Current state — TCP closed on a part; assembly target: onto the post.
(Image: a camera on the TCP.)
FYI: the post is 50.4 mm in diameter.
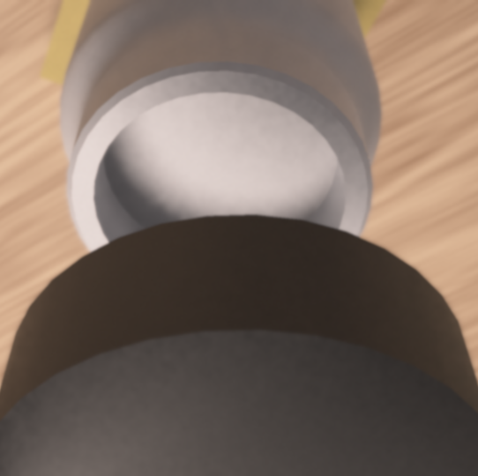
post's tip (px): [219, 204]
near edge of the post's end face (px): [218, 71]
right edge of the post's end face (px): [366, 204]
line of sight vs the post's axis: 36 deg
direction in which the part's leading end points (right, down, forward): [0.00, -0.62, 0.78]
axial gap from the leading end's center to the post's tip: 41 mm
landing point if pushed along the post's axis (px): [235, 198]
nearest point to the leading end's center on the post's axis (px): [217, 399]
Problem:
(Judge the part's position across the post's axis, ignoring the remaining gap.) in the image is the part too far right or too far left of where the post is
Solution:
too far right
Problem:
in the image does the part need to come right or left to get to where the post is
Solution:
left
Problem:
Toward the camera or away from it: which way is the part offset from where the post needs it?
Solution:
Toward
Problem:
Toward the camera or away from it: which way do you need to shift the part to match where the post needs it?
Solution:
Away
